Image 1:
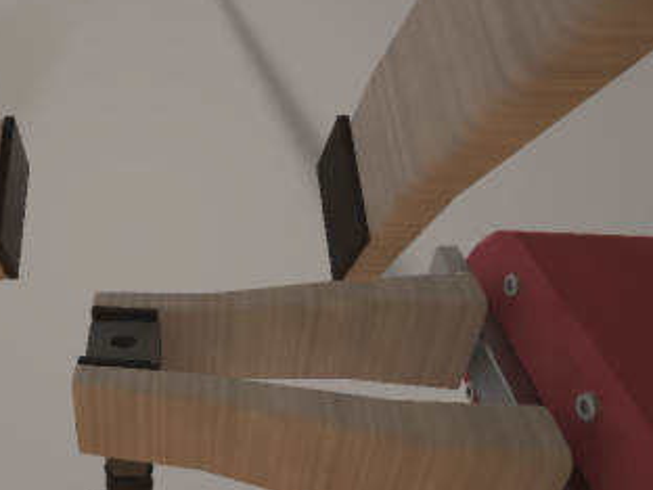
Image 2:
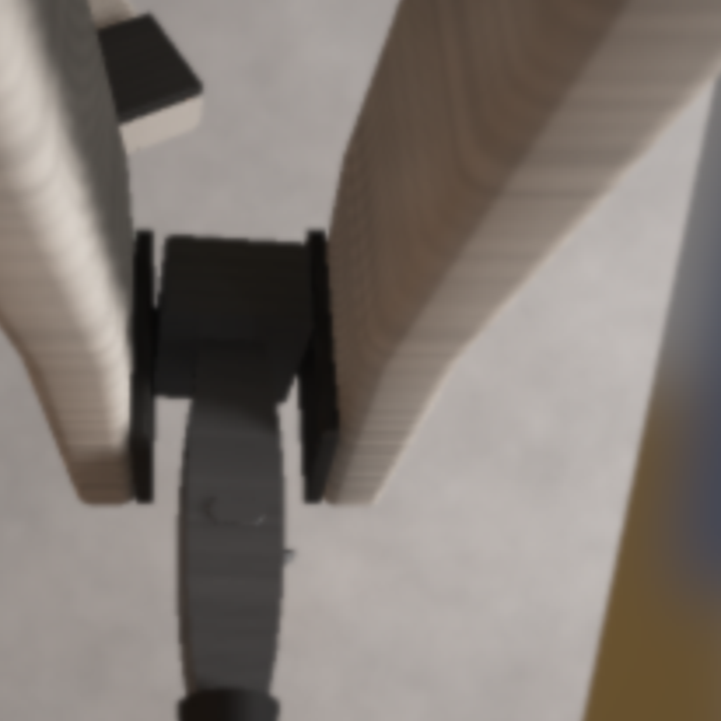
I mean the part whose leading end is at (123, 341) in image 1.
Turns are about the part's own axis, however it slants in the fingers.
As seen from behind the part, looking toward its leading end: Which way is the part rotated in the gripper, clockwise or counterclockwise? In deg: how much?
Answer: clockwise, 5 deg
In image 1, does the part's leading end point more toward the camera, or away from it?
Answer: toward
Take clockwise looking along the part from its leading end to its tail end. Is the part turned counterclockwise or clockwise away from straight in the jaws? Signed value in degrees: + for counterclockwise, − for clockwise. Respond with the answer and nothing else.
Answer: 5
